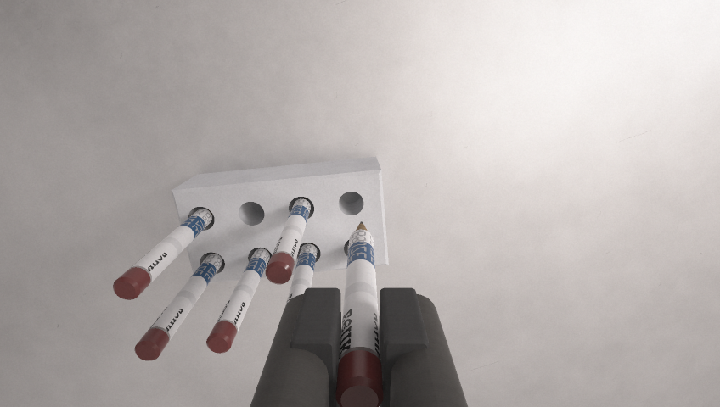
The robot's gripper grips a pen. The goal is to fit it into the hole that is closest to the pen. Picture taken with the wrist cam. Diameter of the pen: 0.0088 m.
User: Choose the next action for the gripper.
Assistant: Swing the pen's back end 3 degrees to the right, pivoting on its leading end. Shift the pen 4 mm to the left and 4 mm further from the camera. Then push it straight in.

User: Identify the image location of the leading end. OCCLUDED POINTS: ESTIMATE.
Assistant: (361, 222)

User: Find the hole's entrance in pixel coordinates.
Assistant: (351, 203)

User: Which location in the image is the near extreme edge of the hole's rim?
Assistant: (350, 191)

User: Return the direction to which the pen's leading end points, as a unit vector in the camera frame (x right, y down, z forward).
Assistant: [0.00, -0.30, 0.95]

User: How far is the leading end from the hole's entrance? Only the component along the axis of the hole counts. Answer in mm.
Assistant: 36 mm

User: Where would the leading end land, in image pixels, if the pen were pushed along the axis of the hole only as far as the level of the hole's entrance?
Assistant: (358, 196)

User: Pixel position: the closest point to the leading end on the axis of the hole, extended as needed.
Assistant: (352, 231)
